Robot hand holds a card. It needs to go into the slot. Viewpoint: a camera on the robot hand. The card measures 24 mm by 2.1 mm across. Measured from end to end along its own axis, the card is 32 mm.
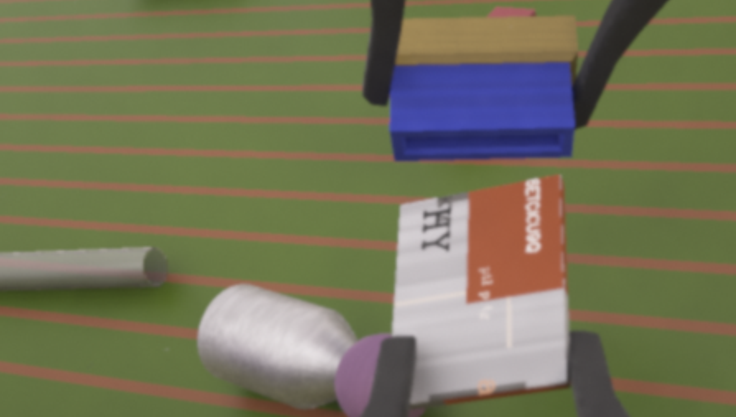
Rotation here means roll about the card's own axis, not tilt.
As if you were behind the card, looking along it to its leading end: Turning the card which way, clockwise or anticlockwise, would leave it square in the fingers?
clockwise

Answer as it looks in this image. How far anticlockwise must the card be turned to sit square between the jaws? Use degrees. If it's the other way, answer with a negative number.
-18

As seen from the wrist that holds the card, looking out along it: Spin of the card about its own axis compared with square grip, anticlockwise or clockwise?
anticlockwise
